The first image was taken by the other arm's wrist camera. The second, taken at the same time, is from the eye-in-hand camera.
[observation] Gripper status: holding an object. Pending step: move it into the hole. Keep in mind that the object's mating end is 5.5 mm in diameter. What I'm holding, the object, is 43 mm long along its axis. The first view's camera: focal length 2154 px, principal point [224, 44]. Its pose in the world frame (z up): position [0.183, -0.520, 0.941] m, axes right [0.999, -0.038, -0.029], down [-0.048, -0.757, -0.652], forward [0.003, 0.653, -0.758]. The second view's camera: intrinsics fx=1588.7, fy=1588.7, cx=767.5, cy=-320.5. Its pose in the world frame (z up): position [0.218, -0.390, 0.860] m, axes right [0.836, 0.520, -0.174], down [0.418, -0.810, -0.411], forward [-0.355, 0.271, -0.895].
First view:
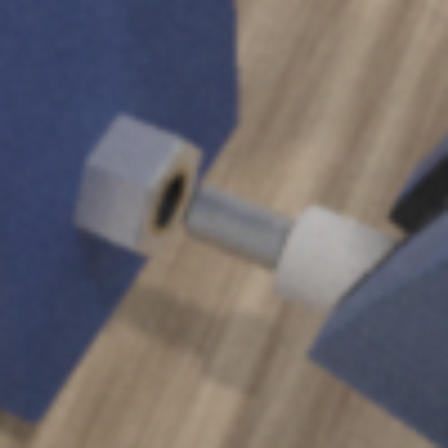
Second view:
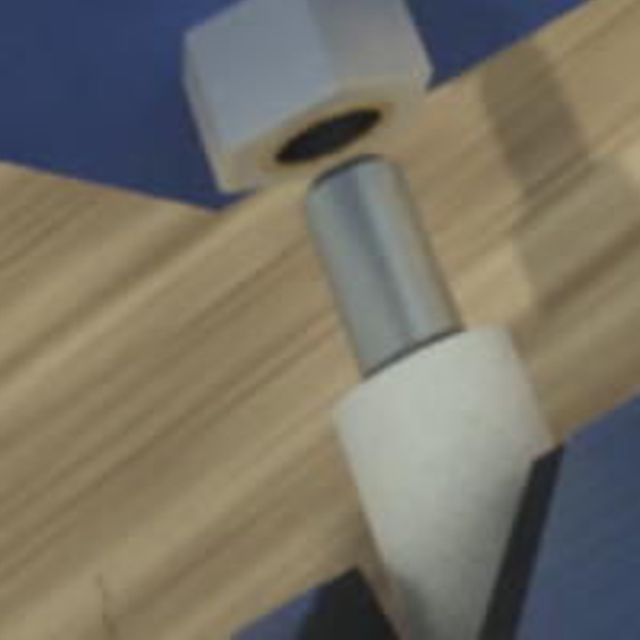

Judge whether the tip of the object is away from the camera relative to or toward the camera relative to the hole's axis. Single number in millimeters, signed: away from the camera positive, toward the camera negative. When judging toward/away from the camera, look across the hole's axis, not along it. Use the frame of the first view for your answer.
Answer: 0.1
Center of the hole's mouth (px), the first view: [170, 200]
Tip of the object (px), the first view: [192, 207]
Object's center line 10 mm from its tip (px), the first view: [287, 246]
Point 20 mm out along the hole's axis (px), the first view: [362, 280]
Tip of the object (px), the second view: [345, 171]
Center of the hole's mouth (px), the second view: [328, 136]
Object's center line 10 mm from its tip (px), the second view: [413, 352]
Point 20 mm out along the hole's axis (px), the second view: [469, 508]
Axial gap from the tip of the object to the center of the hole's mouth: 2.2 mm
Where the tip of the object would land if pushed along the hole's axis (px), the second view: [331, 134]
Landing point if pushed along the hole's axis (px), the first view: [171, 198]
